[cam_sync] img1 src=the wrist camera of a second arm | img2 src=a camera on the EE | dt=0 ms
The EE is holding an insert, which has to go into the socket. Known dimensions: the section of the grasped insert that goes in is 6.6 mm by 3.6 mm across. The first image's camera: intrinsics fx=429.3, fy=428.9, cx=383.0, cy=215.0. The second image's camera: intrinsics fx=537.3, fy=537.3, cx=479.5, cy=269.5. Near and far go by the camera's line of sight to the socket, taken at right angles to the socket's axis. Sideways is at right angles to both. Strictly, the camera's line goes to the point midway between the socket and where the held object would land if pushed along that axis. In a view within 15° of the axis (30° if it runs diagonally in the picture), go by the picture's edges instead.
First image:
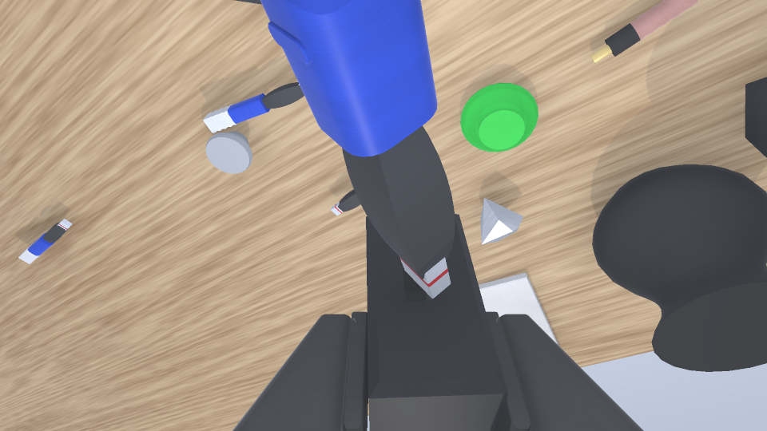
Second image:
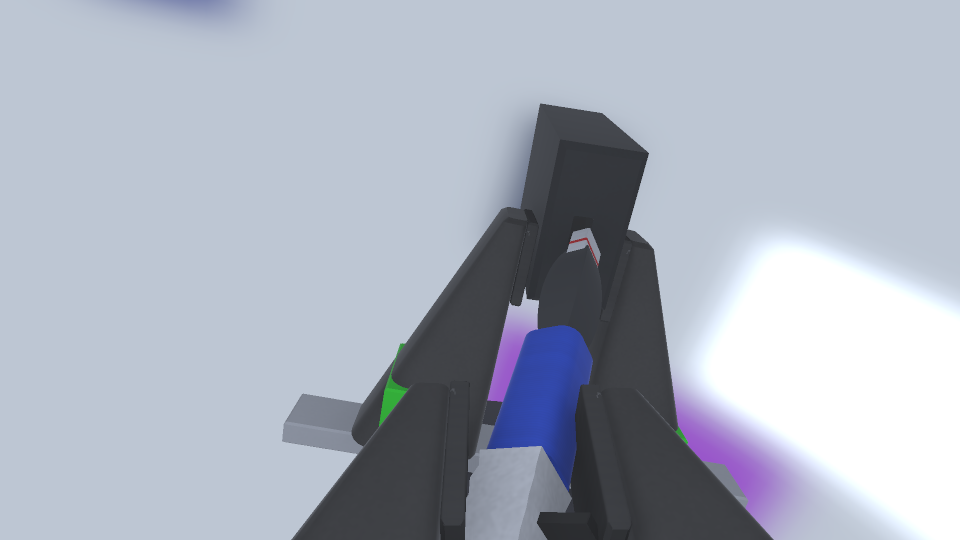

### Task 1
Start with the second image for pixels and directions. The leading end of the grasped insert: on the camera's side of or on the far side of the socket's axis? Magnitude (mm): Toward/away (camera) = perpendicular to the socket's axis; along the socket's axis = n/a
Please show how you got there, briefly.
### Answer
The second image: leading end at (587, 242), socket at (580, 233)
The first image: leading end at (427, 277), socket at (417, 282)
Let g be the gap along the axis, d the offset away from the second image's camera, and s the offset to the right in the second image
s ≈ 0.6 mm
In the second image it looks 2.3 mm out along the axis: 0.39 g + 0.92 d - 0.01 s = 2.3
In the first image it looks 0.9 mm out along the axis: 0.66 g - 0.55 d + 0.51 s = 0.9
Solving: g = 2.2 mm, d = 1.6 mm
Answer: 1.6 mm to the far side
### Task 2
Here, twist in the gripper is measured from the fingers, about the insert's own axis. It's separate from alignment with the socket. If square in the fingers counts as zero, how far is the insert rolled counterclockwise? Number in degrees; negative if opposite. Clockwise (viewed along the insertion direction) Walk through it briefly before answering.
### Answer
Across its leading end, its midline runs from (578, 244) to (595, 240)
Square in the fingers, that would run from (578, 240) to (596, 244)
So it's rolled about 28° counterclockwise
Answer: 28
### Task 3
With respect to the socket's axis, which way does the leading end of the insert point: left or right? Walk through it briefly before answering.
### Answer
Leading end at (587, 242)
50 mm back along its center line: (533, 445)
If it were straight, that would be at (654, 403)
The difference has a component of 130.9 px left
At about 8.14 px/mm, that's 130.9 / 8.14 = 16.1 mm
Its rear end leans asin(16.1 / 50) = 19° that way, so its leading end points right
Answer: Right
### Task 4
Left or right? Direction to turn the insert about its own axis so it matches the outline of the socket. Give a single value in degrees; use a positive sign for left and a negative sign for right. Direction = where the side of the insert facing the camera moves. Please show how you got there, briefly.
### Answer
Across its leading end, its midline runs from (578, 244) to (595, 240)
Matched to the socket, that would run from (578, 240) to (595, 244)
So it's rolled about 33° left
Answer: -33
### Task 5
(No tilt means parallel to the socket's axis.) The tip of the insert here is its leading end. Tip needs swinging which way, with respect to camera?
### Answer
Away from the camera.
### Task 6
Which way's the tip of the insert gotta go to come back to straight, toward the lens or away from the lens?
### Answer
Away
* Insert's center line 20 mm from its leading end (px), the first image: (401, 194)
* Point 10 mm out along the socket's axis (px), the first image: (421, 234)
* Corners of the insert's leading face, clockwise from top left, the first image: (404, 270), (422, 256), (451, 284), (433, 300)
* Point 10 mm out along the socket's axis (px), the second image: (587, 252)
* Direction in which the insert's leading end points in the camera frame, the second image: [0.29, -0.56, 0.77]
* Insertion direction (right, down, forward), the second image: [0.02, -0.42, 0.91]
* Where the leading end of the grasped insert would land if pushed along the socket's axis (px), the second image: (585, 238)
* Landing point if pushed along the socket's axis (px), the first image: (426, 287)
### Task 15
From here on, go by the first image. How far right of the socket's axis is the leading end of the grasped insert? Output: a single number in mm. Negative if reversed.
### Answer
1.5
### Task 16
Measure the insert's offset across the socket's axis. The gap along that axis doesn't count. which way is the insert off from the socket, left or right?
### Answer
right
